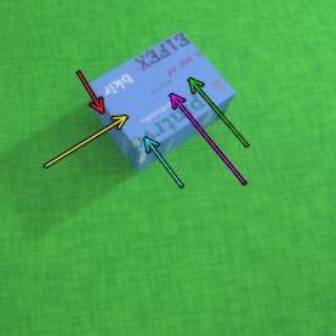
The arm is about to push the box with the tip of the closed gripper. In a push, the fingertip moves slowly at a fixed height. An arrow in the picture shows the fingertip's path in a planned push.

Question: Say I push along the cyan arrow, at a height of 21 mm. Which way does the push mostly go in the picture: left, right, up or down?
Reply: up

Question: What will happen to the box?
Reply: It slides, and turns clockwise by about 15° (seen from above).
